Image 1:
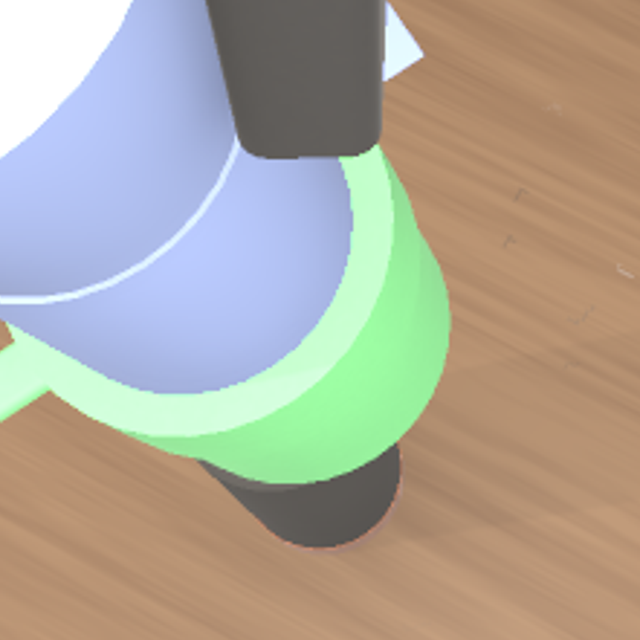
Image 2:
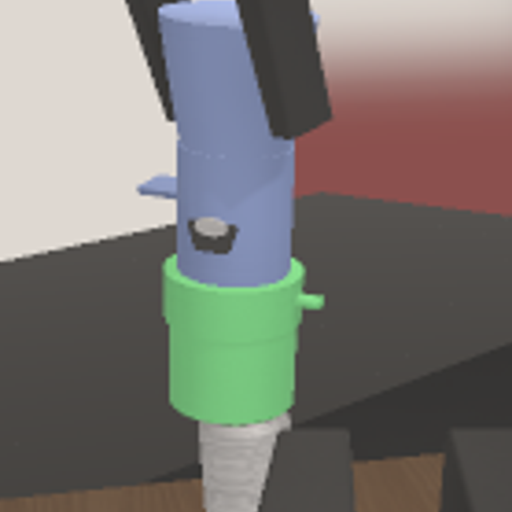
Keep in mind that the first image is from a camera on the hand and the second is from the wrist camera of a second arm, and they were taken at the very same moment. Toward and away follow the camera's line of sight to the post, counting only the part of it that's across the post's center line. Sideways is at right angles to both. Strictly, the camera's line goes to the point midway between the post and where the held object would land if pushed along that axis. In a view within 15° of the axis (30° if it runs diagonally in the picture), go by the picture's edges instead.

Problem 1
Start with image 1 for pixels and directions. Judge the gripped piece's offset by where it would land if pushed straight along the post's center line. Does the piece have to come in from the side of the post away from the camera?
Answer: No
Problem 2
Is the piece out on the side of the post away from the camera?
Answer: No
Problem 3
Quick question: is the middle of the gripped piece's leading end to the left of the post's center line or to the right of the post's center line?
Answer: Right
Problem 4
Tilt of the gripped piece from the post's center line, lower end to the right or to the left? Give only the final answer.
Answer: Right
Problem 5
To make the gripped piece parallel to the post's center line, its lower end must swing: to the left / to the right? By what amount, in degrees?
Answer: 8° left
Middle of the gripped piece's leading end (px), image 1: (297, 329)
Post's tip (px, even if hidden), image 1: (237, 326)
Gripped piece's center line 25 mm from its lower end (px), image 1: (220, 259)
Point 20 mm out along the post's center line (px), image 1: (204, 271)
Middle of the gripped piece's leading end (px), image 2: (231, 397)
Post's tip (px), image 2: (243, 413)
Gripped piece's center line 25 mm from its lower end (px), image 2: (233, 299)
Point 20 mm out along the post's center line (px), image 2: (238, 332)
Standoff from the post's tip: 2 mm
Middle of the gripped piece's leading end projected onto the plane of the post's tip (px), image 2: (232, 406)
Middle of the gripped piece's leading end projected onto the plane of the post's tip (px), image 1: (300, 334)
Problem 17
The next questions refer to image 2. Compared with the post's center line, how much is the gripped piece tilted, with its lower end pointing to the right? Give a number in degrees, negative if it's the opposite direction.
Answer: -5
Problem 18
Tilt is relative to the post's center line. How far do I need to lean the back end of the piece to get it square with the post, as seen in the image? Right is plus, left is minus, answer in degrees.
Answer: -5°
